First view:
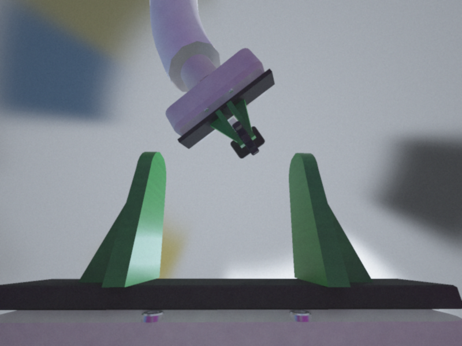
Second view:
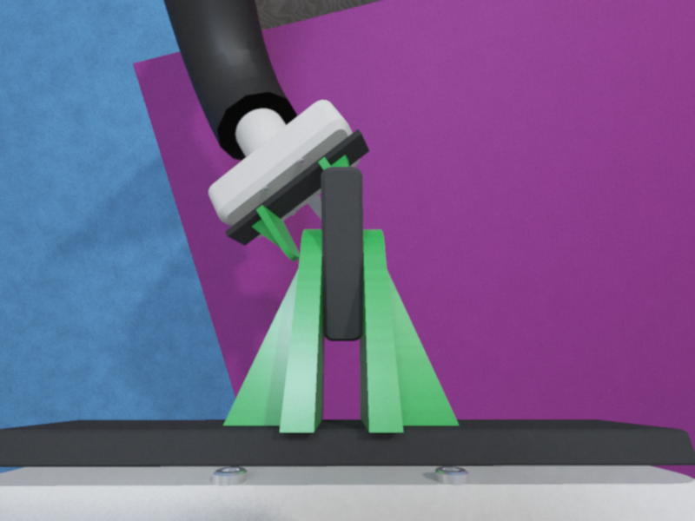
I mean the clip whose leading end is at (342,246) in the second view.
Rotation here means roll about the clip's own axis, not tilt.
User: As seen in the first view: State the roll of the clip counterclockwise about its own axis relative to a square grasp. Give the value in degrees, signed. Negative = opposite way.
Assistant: -0.9
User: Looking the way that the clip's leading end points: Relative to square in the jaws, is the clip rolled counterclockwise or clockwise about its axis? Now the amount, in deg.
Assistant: Counterclockwise, 0.9 deg
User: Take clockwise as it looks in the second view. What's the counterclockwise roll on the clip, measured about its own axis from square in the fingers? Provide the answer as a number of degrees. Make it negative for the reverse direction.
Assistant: 0.9
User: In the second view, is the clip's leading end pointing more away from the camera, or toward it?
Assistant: Away
